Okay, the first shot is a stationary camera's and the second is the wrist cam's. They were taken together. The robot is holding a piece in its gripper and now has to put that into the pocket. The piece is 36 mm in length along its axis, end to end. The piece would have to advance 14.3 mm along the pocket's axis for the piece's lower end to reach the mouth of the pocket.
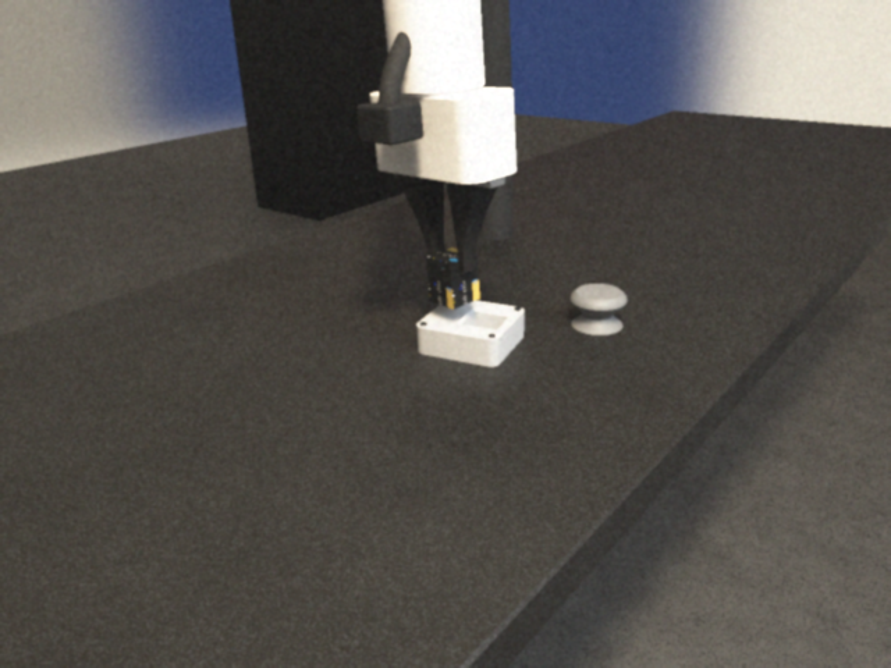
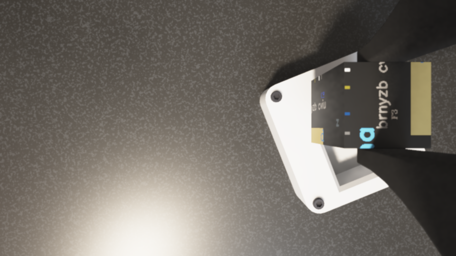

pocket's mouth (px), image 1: (484, 318)
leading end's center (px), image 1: (454, 300)
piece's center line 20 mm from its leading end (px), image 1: (452, 275)
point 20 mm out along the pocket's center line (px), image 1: (484, 294)
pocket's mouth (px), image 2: (358, 148)
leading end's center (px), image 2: (342, 111)
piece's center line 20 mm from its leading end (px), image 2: (363, 108)
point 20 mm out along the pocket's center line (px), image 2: (380, 154)
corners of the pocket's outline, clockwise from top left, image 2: (320, 132), (375, 110), (396, 165), (341, 187)
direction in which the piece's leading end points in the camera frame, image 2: [0.00, 0.00, 1.00]
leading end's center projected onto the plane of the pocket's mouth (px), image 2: (330, 111)
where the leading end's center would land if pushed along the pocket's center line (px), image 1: (455, 317)
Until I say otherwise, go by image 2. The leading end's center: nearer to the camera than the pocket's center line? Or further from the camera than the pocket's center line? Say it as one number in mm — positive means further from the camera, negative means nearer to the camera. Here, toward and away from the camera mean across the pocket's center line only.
-16.6
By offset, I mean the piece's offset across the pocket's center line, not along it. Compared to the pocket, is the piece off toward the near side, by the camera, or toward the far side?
Toward the near side, 16.6 mm.
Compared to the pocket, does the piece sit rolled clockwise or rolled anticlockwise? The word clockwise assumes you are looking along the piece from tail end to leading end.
clockwise
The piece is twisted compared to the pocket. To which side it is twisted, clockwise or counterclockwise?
Clockwise
